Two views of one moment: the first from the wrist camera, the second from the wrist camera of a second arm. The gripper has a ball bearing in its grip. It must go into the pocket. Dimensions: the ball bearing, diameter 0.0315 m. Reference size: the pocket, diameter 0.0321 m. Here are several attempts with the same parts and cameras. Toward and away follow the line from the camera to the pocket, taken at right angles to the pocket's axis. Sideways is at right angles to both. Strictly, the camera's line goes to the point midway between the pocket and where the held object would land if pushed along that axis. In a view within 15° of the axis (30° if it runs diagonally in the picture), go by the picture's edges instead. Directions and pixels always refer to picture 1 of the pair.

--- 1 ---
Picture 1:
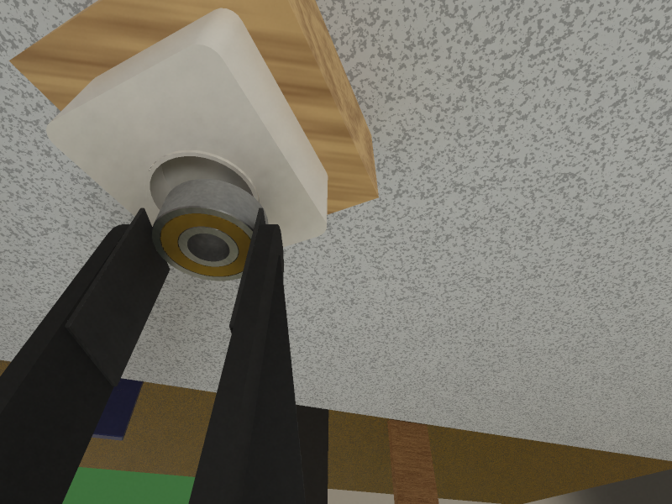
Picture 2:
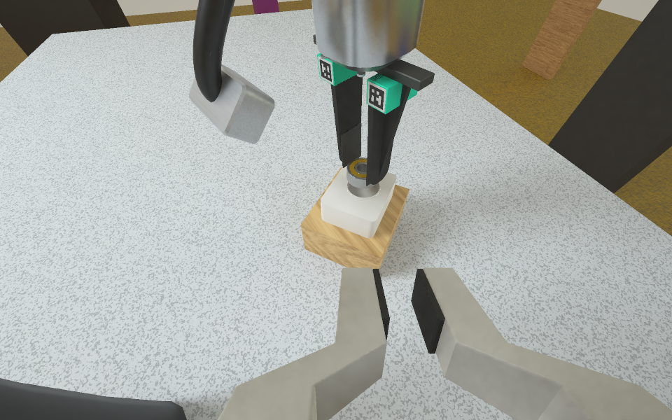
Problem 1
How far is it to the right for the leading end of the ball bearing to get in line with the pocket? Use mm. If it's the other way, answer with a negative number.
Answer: -5.7
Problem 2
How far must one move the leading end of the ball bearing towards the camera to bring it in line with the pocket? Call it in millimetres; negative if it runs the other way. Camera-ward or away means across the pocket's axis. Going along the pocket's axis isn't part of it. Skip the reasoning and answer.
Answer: 0.2
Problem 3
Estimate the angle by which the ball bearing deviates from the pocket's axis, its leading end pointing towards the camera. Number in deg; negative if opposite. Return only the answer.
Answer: 0.0
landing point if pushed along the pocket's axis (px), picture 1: [221, 206]

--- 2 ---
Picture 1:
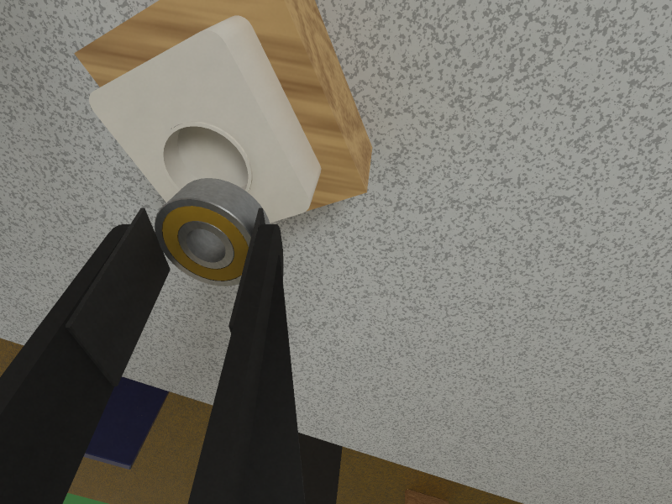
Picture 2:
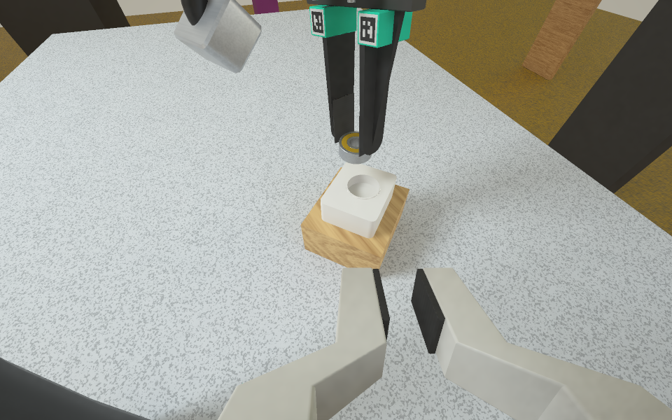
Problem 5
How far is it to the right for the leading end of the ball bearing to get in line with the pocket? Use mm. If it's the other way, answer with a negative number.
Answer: -14.9
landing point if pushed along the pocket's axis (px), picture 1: [251, 177]

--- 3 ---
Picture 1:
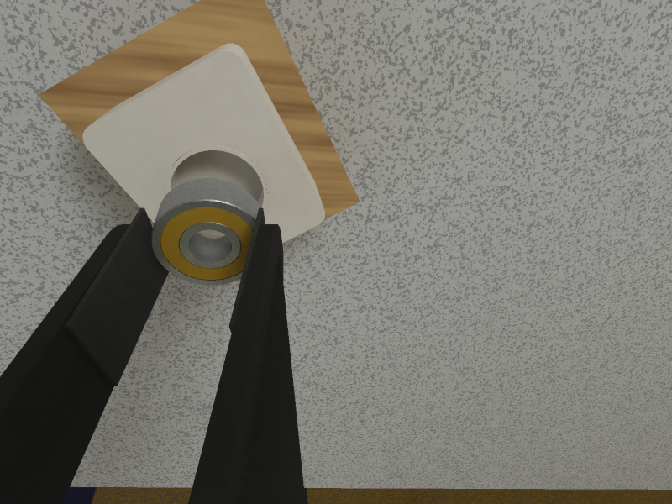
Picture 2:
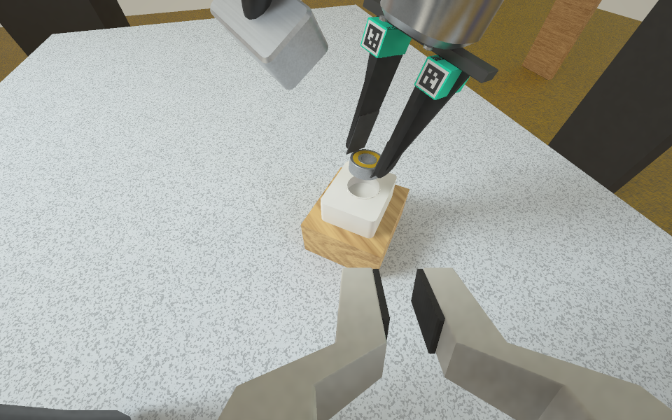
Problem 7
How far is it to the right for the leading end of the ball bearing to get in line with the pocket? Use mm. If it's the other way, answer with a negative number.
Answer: 0.0
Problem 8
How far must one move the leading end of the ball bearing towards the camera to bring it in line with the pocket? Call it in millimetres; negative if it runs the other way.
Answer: 0.0
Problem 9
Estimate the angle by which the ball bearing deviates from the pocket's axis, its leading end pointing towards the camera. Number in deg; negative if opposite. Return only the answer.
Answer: 6.0
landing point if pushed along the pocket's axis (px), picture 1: [218, 194]

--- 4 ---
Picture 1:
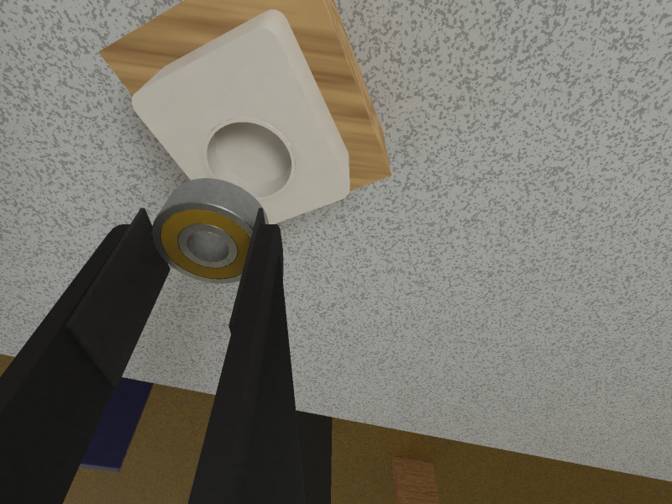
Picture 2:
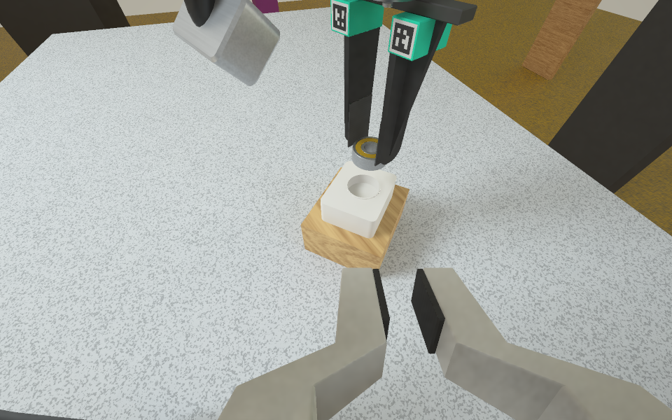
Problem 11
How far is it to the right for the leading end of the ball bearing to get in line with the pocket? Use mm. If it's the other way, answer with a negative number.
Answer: 2.9
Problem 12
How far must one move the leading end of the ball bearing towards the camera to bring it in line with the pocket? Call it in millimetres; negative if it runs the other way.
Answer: 1.6
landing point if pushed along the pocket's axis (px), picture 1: [241, 163]

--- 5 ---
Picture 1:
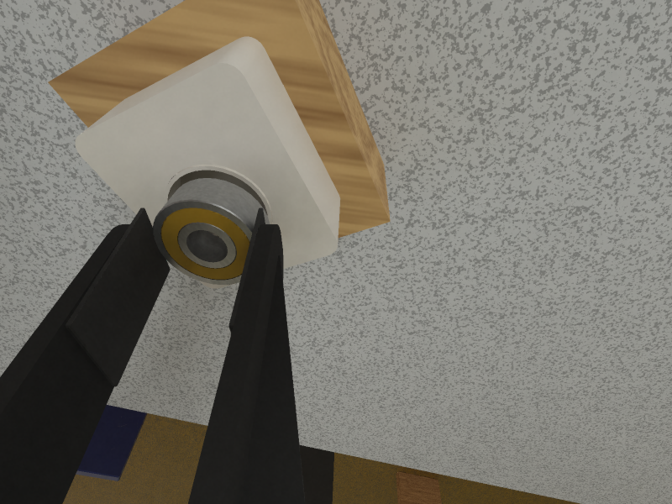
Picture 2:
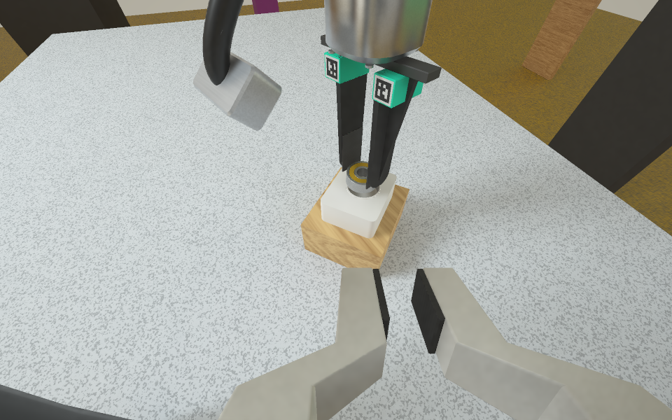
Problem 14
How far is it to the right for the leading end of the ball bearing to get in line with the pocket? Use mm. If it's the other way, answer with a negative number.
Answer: -1.7
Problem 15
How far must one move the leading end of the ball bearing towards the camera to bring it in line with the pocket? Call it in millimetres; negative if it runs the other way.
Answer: -1.6
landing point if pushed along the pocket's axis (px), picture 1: [225, 213]
